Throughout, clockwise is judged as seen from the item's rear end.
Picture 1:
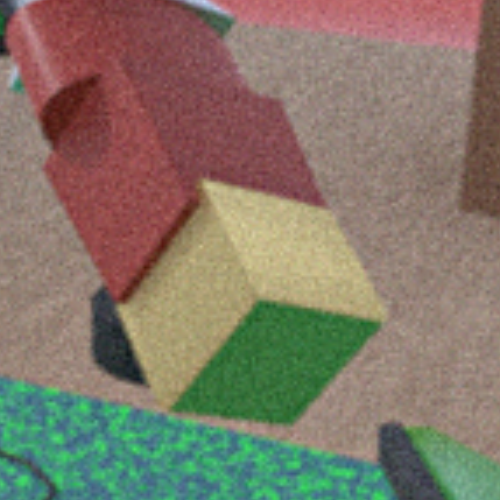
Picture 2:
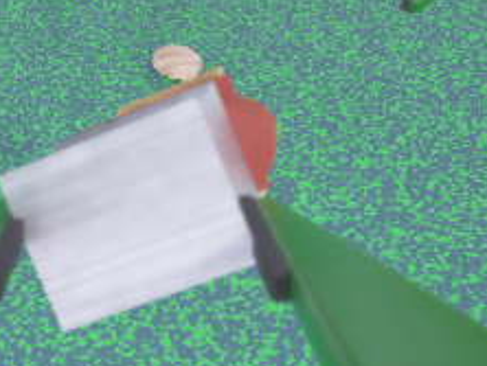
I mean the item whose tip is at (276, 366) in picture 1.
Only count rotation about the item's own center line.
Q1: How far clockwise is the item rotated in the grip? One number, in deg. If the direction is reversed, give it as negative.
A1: -23

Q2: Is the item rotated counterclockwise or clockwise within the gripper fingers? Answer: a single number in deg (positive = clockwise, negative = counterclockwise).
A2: -23
